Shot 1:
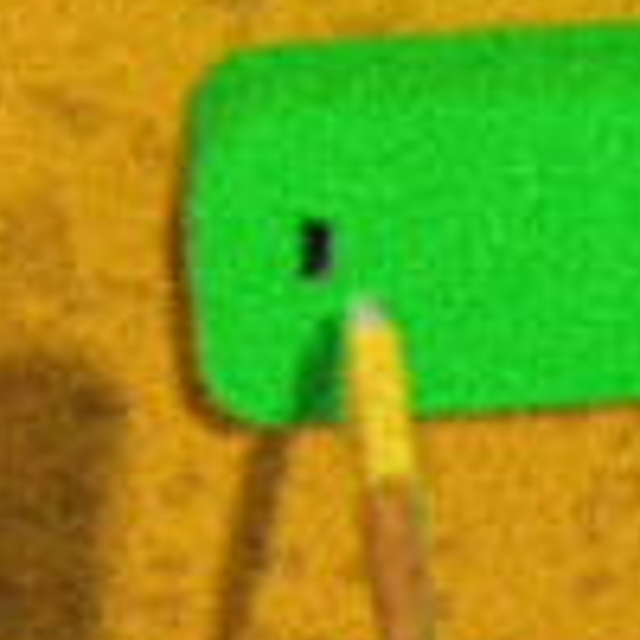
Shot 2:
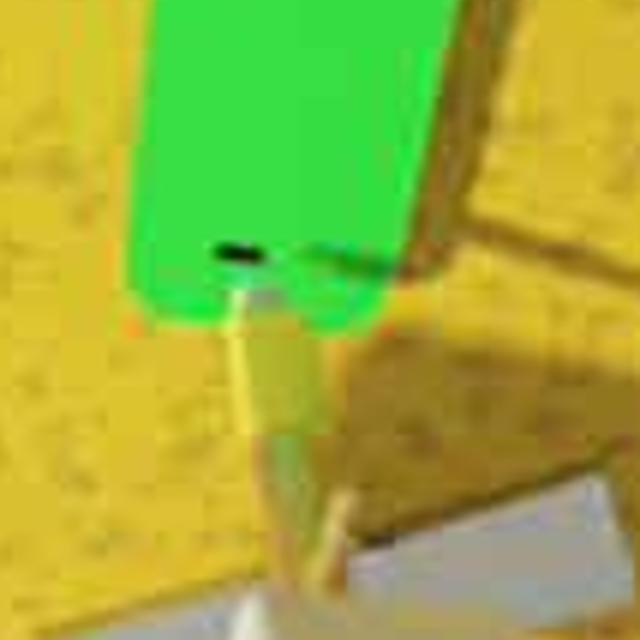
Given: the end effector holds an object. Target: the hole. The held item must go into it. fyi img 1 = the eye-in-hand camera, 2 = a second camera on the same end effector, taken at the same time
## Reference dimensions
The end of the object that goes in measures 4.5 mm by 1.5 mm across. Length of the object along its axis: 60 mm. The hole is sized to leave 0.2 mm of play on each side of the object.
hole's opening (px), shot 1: [314, 249]
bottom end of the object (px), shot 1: [360, 322]
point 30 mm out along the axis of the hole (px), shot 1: [384, 511]
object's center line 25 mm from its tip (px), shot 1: [398, 585]
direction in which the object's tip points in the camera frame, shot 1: [0.01, -0.58, 0.81]
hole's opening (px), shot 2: [240, 254]
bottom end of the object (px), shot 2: [260, 287]
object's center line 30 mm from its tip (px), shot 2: [307, 550]
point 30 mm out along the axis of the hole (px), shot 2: [257, 472]
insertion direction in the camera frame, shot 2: [0.03, -0.57, 0.82]
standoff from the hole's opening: 8.1 mm
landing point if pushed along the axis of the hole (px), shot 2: [255, 236]
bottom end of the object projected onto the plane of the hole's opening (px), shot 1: [342, 260]
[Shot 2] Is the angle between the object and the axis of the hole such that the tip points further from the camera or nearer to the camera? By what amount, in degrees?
nearer, 4.6°
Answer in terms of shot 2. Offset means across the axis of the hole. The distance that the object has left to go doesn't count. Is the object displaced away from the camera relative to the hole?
No
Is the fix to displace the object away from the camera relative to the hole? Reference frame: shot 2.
Yes
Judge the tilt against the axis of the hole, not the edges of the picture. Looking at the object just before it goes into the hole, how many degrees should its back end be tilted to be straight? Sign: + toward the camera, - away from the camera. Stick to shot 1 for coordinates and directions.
+3.0°
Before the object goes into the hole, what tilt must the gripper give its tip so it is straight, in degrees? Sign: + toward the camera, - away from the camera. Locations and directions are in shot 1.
-3.0°
